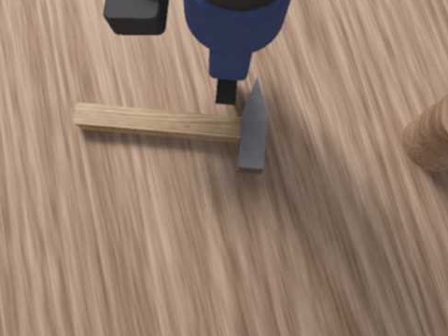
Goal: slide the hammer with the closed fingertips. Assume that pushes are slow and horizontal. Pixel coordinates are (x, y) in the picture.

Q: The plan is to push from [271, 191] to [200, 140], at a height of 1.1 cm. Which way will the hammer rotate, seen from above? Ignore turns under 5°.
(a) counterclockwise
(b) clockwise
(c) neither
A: b
